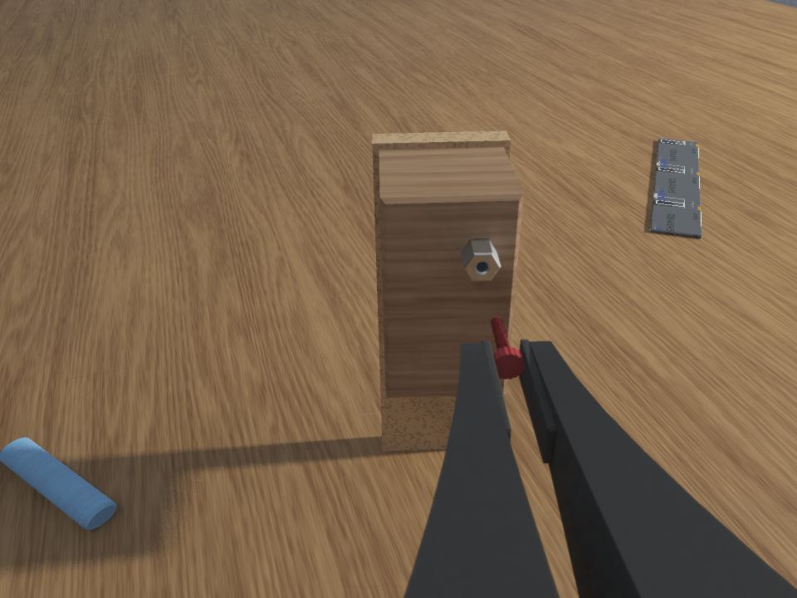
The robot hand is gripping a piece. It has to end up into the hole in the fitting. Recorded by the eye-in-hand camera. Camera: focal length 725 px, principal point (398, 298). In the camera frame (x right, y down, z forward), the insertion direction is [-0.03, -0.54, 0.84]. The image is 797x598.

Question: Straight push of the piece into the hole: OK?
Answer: Yes. It's lined up and straight, so slide it straight in.
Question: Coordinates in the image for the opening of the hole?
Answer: (482, 267)
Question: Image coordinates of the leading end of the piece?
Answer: (496, 321)
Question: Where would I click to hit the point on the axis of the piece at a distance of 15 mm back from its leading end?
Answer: (506, 359)
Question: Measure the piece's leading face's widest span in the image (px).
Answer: 13 px
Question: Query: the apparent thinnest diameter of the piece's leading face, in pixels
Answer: 10 px
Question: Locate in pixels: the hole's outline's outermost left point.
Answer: (476, 269)
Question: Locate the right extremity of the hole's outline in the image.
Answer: (488, 266)
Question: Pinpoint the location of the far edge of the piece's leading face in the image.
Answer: (497, 326)
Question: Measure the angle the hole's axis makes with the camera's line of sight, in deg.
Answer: 31.1°
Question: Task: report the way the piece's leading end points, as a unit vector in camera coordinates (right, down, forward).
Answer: [-0.04, -0.54, 0.84]
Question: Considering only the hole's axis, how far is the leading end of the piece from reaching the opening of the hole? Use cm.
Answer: 2.59 cm
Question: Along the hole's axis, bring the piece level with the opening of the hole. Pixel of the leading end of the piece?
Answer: (482, 267)
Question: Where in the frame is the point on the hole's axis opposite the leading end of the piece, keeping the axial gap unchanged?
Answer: (496, 321)
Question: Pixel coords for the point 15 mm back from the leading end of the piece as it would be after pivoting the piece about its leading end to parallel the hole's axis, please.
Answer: (506, 359)
